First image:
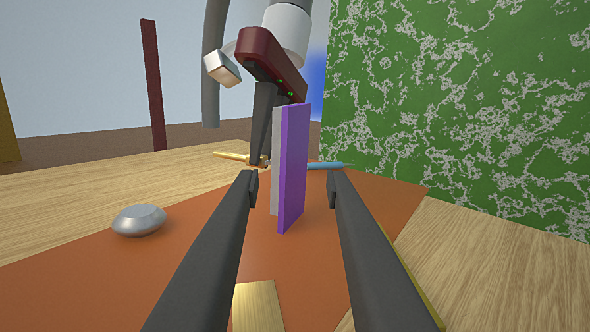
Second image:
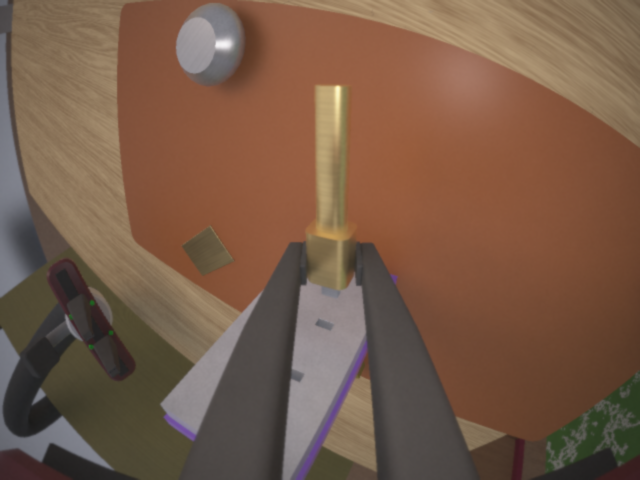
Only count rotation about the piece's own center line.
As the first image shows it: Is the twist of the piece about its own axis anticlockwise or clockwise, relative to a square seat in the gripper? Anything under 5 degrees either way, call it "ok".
anticlockwise
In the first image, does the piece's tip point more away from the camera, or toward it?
toward
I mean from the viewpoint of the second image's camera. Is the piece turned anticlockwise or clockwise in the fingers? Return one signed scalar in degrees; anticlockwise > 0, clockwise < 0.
-22
